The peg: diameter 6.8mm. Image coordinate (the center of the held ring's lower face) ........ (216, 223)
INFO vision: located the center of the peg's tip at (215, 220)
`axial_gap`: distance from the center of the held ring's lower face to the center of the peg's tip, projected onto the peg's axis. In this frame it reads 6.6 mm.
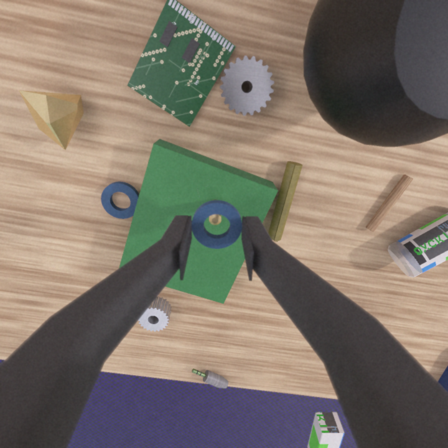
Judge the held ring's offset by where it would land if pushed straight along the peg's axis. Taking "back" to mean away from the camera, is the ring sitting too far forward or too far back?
too far forward
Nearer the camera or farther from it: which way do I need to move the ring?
Farther from it.
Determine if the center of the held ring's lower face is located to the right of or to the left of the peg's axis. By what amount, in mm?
Right, 1.0 mm
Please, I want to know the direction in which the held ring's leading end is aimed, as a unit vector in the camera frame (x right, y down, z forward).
[-0.01, -0.42, 0.91]
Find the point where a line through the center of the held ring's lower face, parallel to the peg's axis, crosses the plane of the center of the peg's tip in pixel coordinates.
(217, 218)
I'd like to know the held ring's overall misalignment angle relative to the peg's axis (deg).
0°
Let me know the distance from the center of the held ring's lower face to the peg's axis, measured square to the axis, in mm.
1.8 mm
